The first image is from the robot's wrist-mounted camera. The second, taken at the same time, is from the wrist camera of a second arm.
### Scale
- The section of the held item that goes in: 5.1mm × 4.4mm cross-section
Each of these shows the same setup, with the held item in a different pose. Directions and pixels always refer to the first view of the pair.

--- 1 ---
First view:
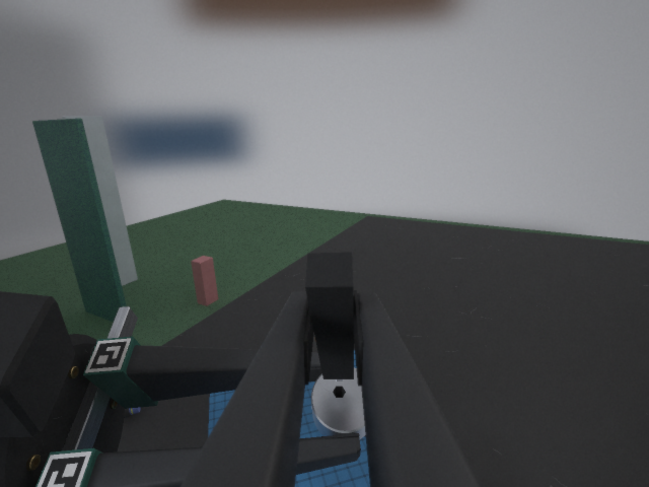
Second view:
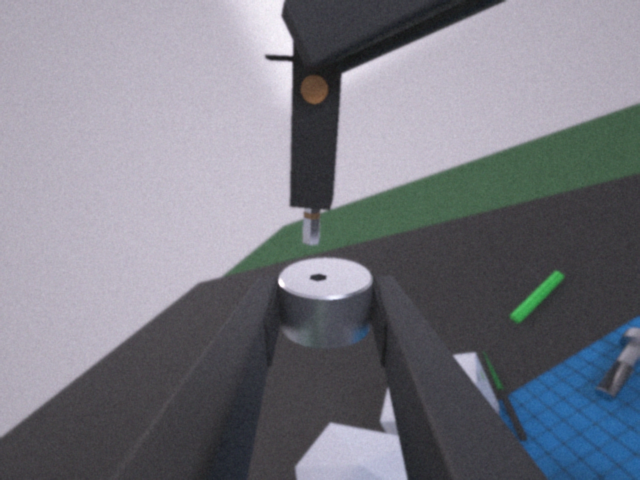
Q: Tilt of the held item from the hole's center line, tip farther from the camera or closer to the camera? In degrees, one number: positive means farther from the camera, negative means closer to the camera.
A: 4
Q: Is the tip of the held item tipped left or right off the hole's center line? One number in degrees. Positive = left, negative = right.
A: -3
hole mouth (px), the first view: (339, 391)
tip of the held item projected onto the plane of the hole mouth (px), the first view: (339, 387)
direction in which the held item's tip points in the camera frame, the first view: [0.07, 0.65, 0.76]
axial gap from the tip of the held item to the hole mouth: 11.1 mm

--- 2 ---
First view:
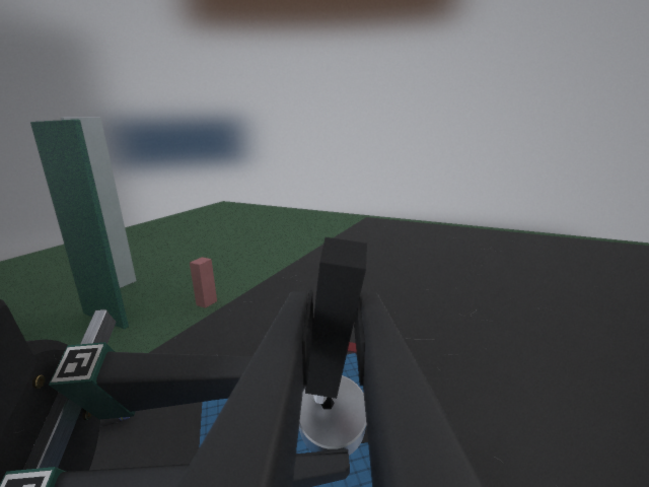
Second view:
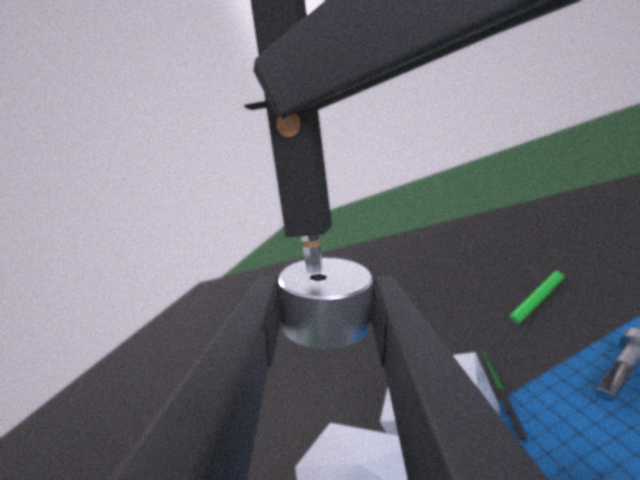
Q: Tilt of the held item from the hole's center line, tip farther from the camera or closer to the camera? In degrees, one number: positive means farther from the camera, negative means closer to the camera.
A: -7
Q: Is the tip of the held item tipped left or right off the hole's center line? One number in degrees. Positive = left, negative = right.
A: 7
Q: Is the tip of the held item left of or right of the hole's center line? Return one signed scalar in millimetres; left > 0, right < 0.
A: 2.8
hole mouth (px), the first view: (327, 403)
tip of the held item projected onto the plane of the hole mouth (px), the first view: (320, 401)
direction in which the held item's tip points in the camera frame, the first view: [-0.09, 0.78, 0.62]
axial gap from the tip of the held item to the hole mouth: 3.2 mm

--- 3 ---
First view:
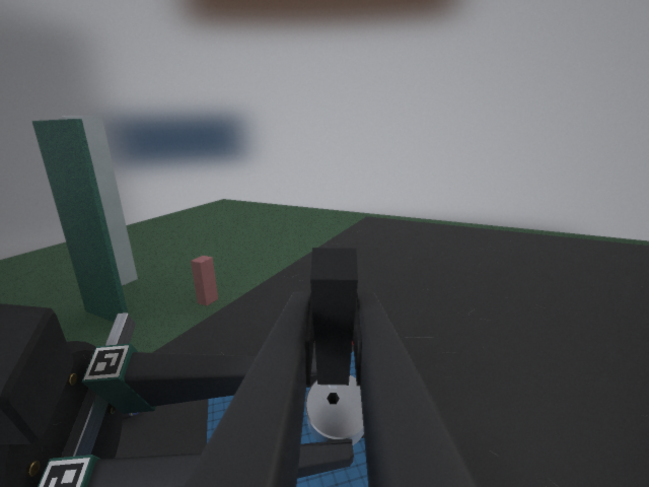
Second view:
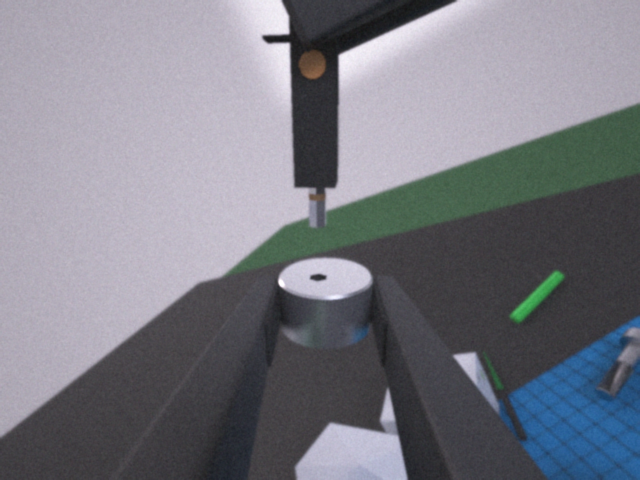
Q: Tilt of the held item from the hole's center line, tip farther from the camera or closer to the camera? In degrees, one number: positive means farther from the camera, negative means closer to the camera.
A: 0
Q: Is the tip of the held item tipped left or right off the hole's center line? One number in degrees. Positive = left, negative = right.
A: 0
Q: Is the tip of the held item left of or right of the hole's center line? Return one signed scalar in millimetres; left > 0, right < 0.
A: 0.0
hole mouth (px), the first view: (333, 398)
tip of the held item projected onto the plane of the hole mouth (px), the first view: (333, 398)
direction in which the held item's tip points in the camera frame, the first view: [0.01, 0.70, 0.72]
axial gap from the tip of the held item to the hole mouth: 16.0 mm

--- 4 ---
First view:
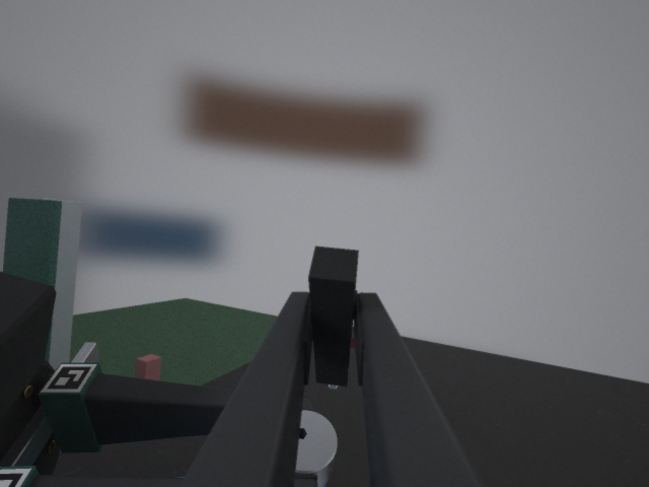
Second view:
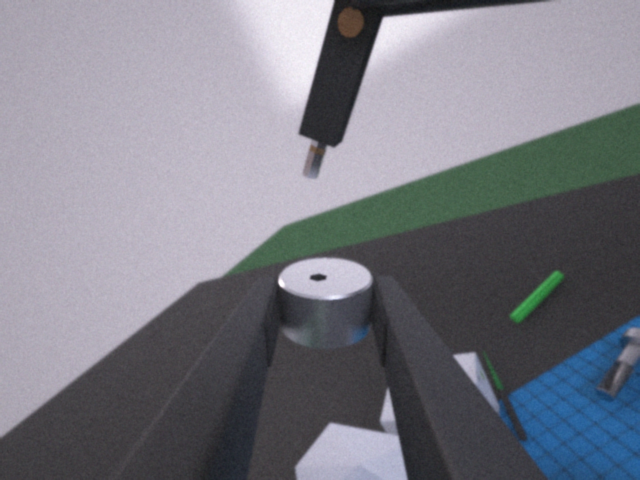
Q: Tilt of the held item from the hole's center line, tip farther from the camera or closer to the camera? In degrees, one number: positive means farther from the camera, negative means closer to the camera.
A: 19
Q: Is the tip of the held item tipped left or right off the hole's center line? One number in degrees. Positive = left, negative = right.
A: -5
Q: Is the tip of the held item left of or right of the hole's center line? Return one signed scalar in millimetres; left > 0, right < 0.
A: -10.0
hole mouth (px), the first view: (300, 433)
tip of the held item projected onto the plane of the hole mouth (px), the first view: (324, 428)
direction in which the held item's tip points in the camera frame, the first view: [0.01, 0.70, 0.72]
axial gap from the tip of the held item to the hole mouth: 28.3 mm

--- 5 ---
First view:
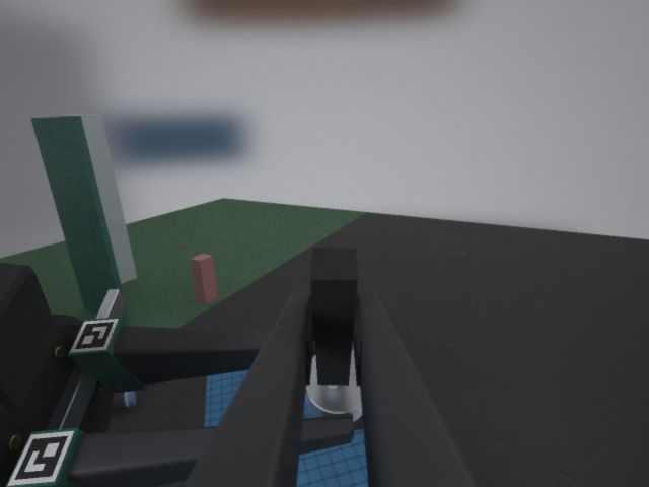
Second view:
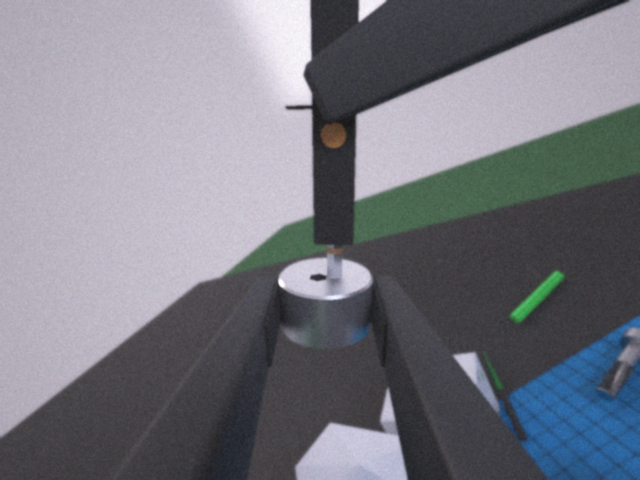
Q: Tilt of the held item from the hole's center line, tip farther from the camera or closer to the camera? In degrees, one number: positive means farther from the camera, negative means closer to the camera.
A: 0
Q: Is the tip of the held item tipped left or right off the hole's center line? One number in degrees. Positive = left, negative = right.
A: 0
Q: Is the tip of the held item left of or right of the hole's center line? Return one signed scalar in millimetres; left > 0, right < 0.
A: -0.3
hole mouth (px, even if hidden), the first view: (332, 372)
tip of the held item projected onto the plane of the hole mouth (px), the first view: (333, 384)
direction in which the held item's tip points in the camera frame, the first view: [0.01, 0.70, 0.72]
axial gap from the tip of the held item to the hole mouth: 0.7 mm
